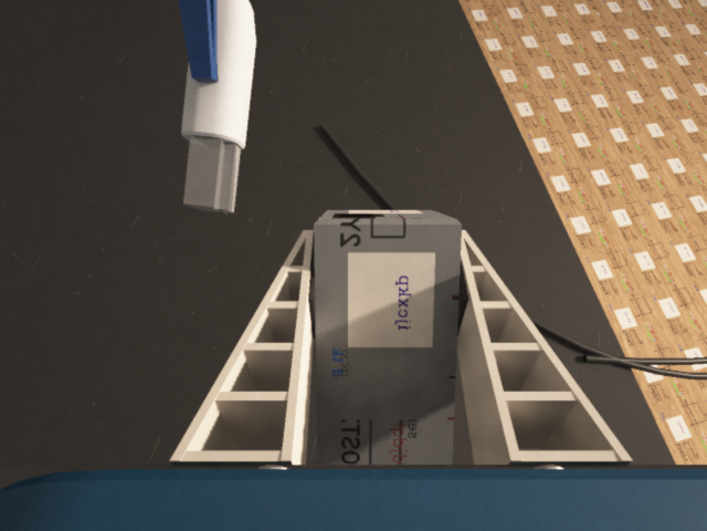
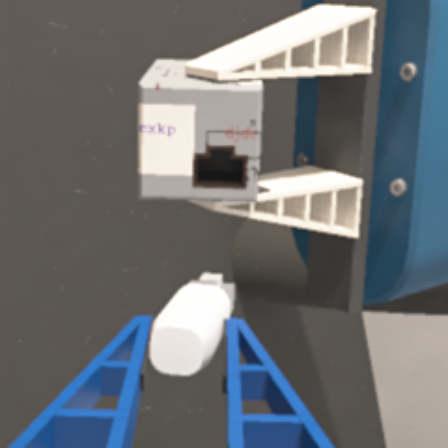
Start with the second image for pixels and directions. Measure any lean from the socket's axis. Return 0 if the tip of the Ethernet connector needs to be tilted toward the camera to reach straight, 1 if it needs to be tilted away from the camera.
0
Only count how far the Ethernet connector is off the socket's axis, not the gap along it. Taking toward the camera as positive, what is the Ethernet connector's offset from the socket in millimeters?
-33.2 mm
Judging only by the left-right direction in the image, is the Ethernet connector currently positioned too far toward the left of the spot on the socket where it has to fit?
Yes
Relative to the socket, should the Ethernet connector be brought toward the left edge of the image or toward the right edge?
It should be brought toward the right edge.
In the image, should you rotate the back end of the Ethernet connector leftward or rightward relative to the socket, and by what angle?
Rightward, 9°
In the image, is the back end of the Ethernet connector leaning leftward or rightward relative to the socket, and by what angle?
Leftward, 9°
